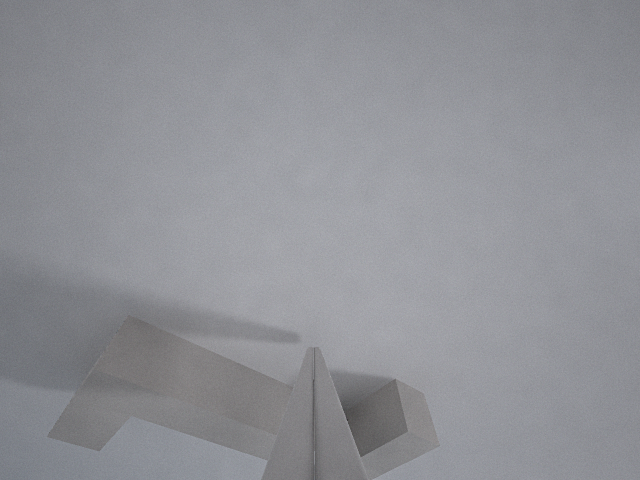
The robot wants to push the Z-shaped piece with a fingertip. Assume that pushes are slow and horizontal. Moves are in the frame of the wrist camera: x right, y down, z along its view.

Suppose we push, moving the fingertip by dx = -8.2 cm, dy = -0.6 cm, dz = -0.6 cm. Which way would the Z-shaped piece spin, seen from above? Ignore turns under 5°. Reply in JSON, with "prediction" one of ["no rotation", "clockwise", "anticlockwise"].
{"prediction": "anticlockwise"}
